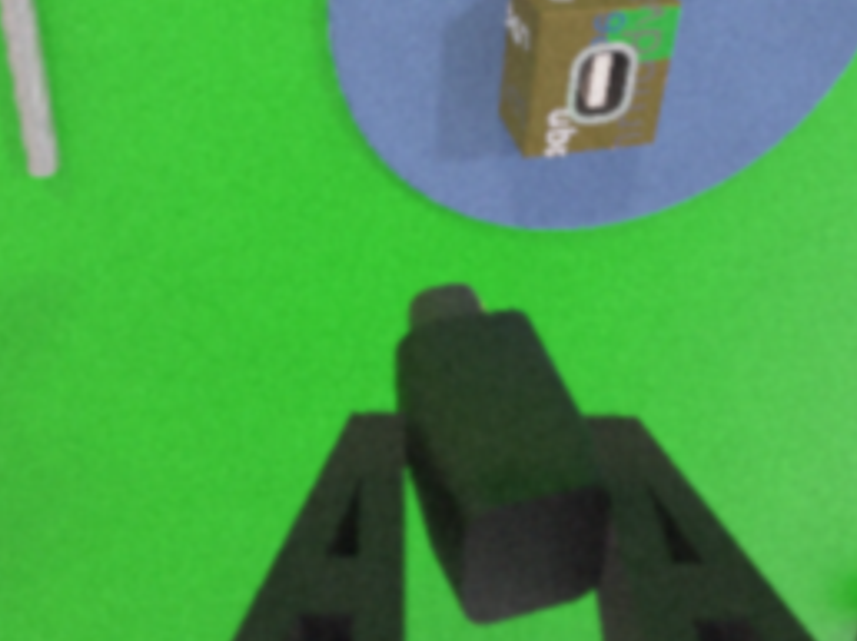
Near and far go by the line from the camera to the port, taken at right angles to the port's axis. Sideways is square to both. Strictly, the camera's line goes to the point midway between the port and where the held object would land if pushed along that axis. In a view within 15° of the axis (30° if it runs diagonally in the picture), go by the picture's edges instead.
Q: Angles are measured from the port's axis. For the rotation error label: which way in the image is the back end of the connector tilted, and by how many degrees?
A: Right, 4°
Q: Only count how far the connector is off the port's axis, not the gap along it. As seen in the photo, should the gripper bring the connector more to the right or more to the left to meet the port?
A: It should bring it more to the right.
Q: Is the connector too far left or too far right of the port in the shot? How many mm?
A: Left, 29.6 mm
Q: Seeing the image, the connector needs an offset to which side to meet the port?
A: The right
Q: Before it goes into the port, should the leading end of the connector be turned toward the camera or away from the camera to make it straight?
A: toward
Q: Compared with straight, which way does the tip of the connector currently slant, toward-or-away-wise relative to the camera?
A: Away from the camera
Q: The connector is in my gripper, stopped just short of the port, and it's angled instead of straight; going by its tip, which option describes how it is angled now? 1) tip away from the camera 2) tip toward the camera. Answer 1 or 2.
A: 1
